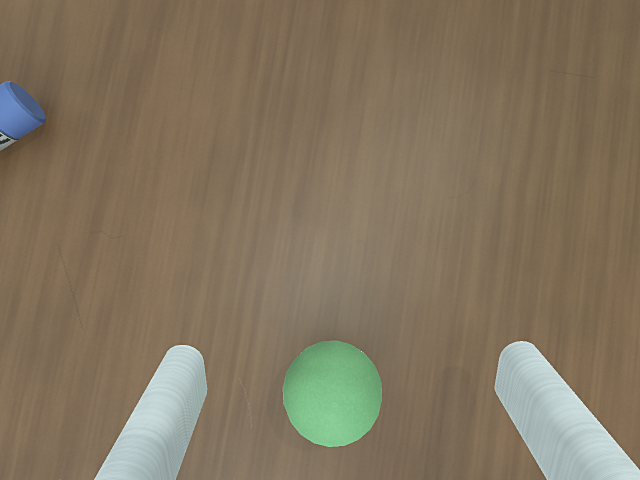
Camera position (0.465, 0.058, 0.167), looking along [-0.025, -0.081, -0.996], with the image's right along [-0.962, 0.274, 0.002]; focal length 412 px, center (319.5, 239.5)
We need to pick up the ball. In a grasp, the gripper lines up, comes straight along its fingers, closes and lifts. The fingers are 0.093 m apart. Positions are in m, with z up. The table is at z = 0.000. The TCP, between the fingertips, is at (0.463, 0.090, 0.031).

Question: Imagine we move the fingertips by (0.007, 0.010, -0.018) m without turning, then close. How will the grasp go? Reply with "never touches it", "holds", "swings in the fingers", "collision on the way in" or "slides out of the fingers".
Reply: holds
